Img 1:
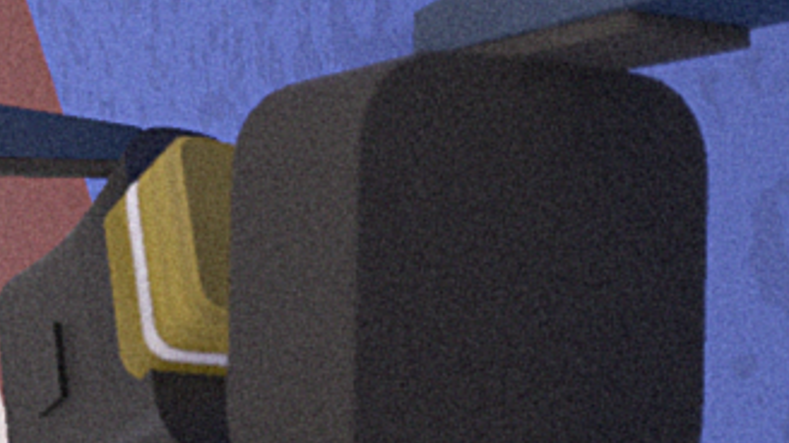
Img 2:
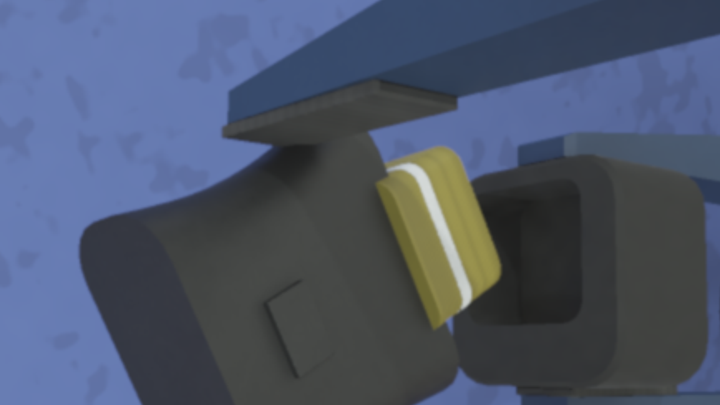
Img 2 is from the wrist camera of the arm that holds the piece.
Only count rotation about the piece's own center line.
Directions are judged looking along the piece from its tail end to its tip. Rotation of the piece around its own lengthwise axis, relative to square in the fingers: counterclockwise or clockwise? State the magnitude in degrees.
counterclockwise, 7.9 degrees
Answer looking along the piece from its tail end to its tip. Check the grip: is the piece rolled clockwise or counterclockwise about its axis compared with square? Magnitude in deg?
counterclockwise, 7.9 degrees
